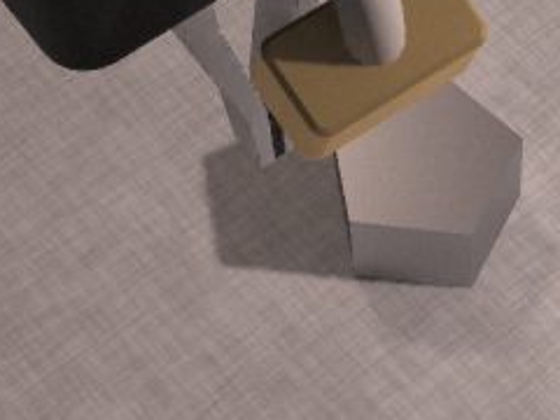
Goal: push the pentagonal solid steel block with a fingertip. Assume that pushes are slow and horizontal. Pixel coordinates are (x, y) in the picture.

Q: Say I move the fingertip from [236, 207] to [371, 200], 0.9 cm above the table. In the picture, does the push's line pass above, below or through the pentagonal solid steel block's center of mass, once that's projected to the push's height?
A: Through it

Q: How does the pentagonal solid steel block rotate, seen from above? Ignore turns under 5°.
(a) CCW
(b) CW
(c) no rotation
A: c
